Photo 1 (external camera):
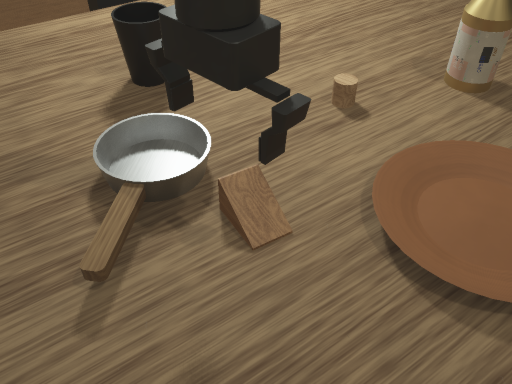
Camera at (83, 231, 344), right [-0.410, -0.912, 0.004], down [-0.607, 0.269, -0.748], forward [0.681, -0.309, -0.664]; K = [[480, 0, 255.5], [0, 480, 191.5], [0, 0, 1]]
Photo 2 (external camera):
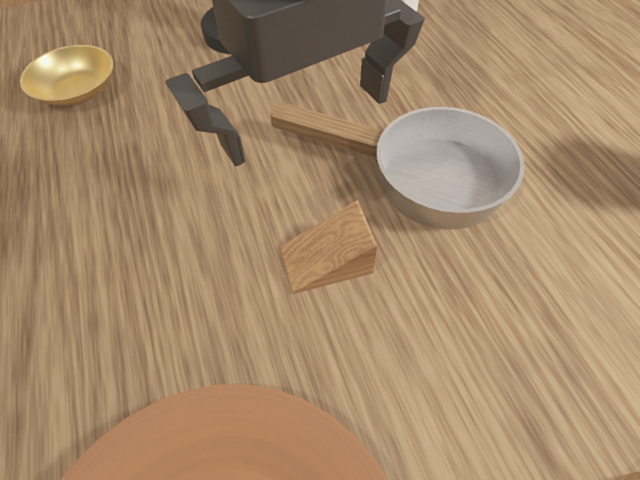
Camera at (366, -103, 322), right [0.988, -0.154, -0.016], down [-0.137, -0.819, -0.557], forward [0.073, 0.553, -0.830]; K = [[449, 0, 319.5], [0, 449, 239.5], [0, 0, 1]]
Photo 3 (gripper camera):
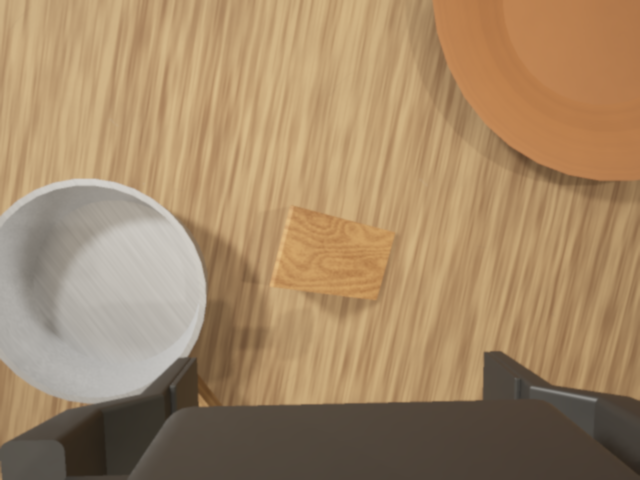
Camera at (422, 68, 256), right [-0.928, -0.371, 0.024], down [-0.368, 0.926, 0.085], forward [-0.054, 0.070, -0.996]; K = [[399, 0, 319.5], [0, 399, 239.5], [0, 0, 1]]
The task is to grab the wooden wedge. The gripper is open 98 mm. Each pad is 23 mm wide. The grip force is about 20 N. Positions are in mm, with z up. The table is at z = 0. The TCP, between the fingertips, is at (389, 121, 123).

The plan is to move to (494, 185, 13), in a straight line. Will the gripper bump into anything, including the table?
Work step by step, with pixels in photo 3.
Path of the gripper's tip: (341, 386) to (132, 339)
Height above the table: 123 mm to 13 mm
After 154 mm, a finger hits the pan at (47, 361).
Answer: Yes

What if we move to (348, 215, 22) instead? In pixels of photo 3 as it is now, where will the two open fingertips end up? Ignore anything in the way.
(254, 473) and (412, 468)

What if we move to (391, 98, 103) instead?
(229, 310) and (479, 305)

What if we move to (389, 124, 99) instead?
(213, 367) and (453, 362)

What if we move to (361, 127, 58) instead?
(282, 359) and (472, 355)

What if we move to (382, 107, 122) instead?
(233, 357) and (515, 351)

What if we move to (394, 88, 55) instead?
(250, 265) and (443, 262)

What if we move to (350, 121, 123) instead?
(305, 428) and (583, 421)

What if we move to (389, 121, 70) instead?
(230, 337) and (434, 333)
